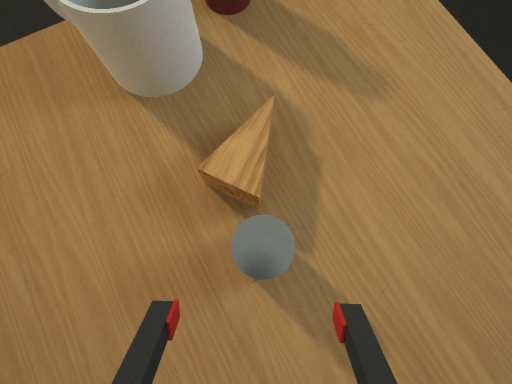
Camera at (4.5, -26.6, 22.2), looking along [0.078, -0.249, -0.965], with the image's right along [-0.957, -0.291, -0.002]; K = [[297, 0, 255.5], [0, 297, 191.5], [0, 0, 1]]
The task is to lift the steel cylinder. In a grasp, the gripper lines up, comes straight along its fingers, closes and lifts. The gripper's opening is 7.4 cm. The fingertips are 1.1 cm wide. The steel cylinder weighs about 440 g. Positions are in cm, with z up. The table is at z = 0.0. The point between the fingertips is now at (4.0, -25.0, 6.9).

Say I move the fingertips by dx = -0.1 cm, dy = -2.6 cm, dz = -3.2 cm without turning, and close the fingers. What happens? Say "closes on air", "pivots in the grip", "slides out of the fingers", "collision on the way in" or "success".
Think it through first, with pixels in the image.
Open fingertips: (210, 258) and (331, 259)
Their height above the table: 3.7 cm
Way in: clear.
The fingers overlap it by 2.5 cm from their tips.
Width at the pads: 3.4 cm
Once gripped, the pads press on it about 5° from head-on.
Weight: about 440 g
Center of mass: (262, 250)
The pads can hold that.
Answer: success
